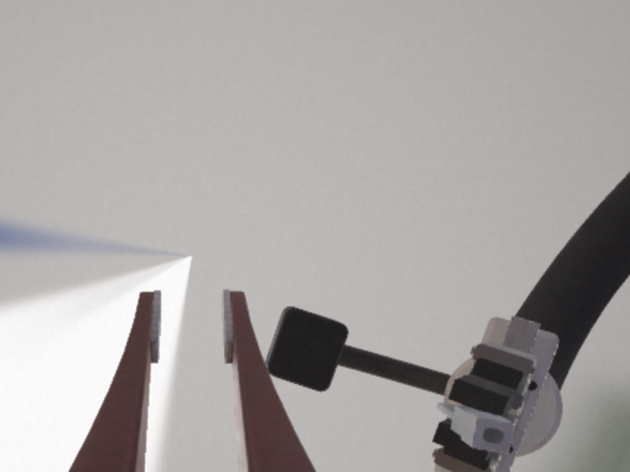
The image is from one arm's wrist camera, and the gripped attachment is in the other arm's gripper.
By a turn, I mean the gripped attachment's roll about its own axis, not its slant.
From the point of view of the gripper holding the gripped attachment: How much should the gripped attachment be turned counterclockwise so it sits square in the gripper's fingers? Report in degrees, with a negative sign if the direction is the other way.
9
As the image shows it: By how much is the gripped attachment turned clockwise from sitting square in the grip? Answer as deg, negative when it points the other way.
-9
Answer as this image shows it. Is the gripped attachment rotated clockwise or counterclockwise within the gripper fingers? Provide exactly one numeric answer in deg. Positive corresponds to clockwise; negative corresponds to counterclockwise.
-9
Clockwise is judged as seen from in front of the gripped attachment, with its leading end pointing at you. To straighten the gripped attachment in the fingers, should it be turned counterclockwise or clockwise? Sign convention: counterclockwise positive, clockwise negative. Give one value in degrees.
-9
